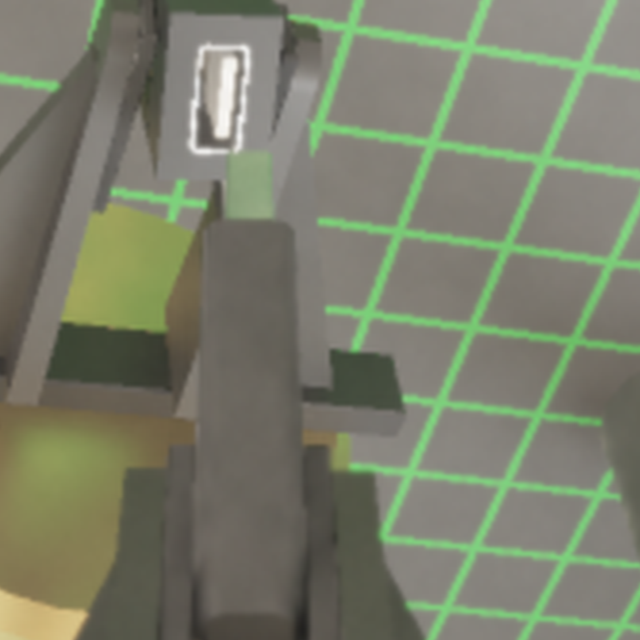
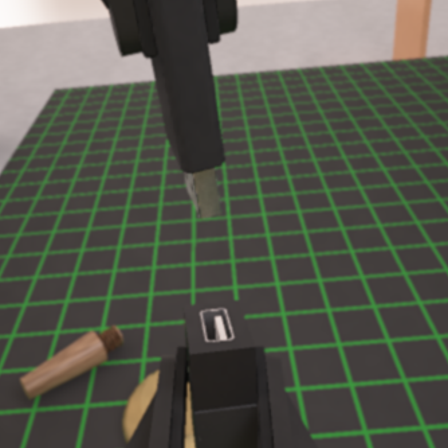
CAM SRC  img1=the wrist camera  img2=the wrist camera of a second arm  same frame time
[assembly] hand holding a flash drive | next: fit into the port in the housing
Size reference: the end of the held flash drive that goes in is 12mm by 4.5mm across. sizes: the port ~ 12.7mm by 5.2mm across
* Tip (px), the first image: (248, 196)
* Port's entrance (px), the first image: (219, 99)
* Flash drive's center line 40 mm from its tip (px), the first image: (249, 542)
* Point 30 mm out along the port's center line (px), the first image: (261, 215)
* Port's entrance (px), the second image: (216, 324)
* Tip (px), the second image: (204, 201)
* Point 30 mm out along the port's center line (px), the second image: (208, 190)
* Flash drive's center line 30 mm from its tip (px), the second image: (179, 61)
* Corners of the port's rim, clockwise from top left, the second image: (201, 311), (224, 309), (232, 338), (207, 341)
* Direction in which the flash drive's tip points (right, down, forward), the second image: [0.13, 0.84, 0.52]
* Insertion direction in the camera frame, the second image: [0.05, 0.97, 0.24]
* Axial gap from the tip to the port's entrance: 28 mm
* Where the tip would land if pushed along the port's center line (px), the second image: (211, 323)
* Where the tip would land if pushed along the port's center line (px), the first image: (211, 93)
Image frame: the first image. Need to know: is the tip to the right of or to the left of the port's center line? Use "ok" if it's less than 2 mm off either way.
ok
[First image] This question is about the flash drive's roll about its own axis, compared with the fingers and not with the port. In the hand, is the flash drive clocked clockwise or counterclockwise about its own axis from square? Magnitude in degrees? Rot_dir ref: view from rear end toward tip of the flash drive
0 degrees
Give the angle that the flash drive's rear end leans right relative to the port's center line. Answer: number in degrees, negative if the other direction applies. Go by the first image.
-13
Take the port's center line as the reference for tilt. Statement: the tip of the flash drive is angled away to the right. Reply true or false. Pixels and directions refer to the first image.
true
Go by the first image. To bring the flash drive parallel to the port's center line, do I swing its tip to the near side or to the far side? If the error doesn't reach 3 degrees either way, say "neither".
Far side
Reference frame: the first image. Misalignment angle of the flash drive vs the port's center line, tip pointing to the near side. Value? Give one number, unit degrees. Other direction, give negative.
13
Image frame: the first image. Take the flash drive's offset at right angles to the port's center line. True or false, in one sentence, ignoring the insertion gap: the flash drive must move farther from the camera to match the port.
True, it must move farther from the camera.
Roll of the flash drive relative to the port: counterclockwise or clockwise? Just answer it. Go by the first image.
Counterclockwise
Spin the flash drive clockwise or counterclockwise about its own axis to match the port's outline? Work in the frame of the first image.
Clockwise
